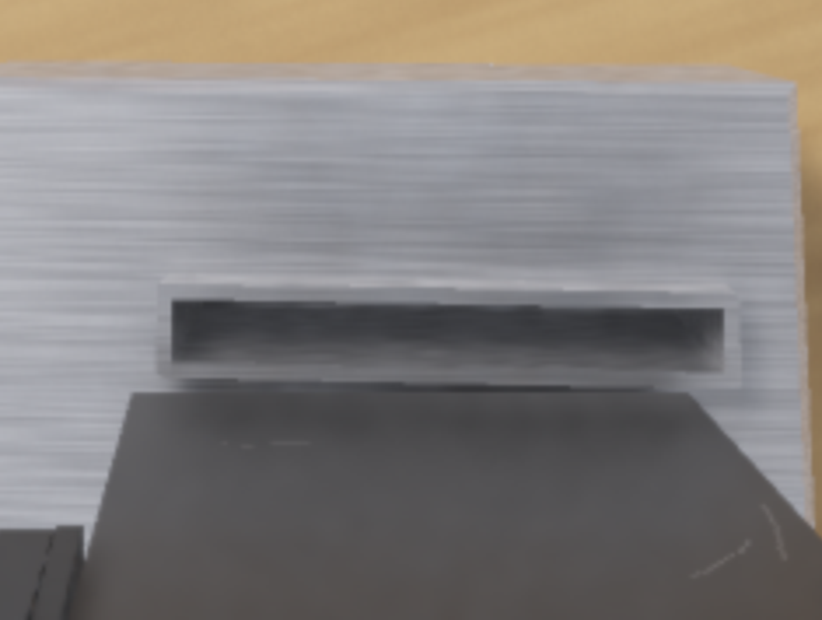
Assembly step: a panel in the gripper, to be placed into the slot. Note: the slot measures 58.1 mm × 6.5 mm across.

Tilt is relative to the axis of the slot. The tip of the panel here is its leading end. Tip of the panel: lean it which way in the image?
Right
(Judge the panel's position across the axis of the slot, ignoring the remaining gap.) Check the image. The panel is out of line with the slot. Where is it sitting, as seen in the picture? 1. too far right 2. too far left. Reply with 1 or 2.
2
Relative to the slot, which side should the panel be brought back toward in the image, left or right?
Right
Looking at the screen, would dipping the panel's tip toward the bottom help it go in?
Yes
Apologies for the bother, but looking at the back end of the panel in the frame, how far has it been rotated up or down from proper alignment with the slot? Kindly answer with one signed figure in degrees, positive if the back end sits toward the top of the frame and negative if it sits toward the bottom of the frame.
-2°
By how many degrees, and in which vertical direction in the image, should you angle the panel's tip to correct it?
2° down
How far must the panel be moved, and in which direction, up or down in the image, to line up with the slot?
8 mm up
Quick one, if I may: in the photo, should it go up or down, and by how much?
Up, 8 mm
